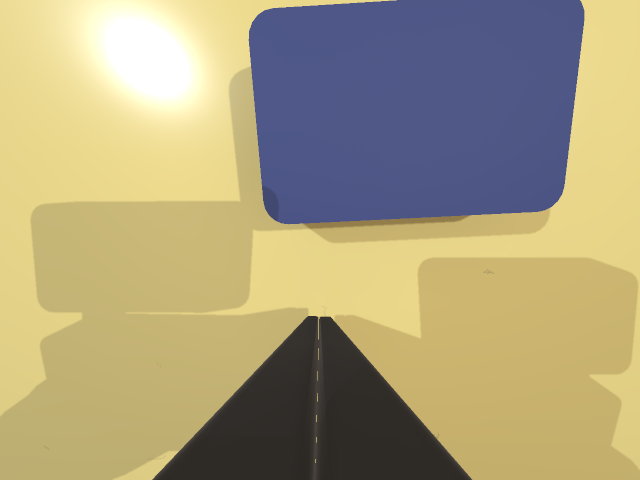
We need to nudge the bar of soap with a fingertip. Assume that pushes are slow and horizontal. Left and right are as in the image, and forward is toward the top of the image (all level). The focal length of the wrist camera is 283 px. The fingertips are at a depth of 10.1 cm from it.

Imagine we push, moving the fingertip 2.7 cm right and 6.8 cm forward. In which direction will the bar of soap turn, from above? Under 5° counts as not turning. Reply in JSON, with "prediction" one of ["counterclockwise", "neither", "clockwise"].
{"prediction": "neither"}

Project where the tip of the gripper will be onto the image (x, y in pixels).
(407, 127)

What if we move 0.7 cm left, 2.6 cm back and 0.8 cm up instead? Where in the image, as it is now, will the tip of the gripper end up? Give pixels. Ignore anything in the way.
(297, 409)

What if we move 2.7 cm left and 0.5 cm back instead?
(244, 339)

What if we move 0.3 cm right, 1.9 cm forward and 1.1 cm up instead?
(328, 289)

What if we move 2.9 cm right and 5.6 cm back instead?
(392, 458)
